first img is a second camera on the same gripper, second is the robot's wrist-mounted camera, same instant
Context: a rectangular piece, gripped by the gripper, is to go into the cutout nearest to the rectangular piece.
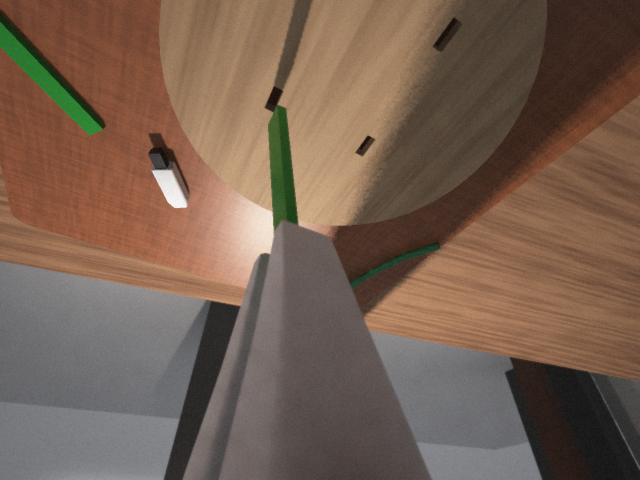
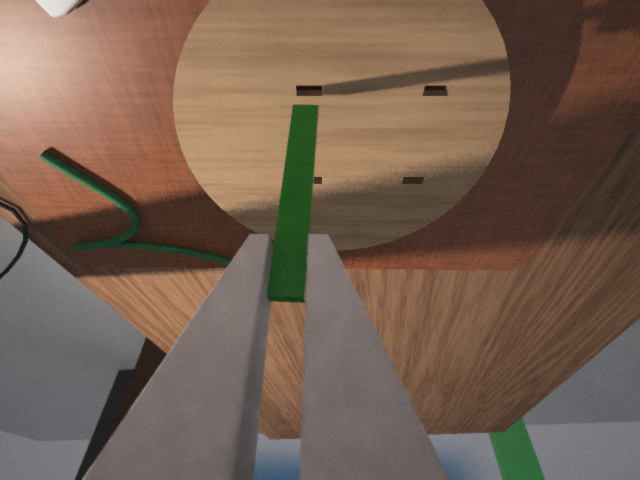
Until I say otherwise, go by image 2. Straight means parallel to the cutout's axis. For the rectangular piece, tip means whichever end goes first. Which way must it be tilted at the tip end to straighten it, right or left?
left
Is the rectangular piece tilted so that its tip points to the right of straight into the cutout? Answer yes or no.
yes
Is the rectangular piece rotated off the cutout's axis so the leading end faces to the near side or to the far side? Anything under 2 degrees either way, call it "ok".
near side
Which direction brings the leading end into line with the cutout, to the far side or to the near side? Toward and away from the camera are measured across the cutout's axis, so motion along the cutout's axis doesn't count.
near side
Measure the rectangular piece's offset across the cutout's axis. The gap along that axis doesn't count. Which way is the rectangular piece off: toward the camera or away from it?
Away from the camera, 3 mm.
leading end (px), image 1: [276, 116]
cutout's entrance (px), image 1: [273, 99]
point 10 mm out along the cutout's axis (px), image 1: [271, 109]
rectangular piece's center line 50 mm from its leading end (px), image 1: [283, 196]
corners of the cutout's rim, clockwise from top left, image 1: [273, 85], [283, 91], [273, 112], [264, 107]
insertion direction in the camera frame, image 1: [0.01, -0.75, 0.66]
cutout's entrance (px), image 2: [309, 90]
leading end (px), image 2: [305, 108]
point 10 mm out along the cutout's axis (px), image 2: [308, 100]
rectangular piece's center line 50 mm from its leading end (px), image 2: [297, 193]
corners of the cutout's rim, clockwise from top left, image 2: [295, 85], [322, 85], [322, 96], [296, 96]
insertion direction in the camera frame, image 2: [0.00, -0.75, 0.67]
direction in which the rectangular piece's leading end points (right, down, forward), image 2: [0.04, -0.85, 0.52]
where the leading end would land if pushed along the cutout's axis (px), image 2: [306, 97]
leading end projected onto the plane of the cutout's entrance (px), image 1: [279, 105]
